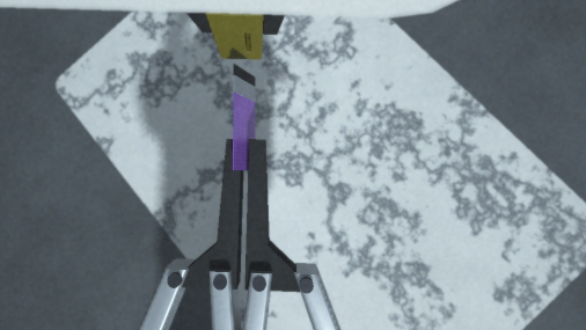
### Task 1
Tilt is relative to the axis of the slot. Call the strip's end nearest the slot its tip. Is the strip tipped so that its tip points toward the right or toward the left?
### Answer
Its tip points toward the left.

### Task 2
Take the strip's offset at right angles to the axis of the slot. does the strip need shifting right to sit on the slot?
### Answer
yes

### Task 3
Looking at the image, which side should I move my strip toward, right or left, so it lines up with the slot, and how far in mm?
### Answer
Right, 0.7 mm

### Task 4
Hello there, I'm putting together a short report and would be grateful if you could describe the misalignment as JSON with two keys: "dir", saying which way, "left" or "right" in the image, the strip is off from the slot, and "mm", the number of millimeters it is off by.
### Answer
{"dir": "left", "mm": 0.7}

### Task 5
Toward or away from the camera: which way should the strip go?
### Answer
Toward the camera

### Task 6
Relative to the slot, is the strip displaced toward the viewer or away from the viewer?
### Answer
Away from the viewer
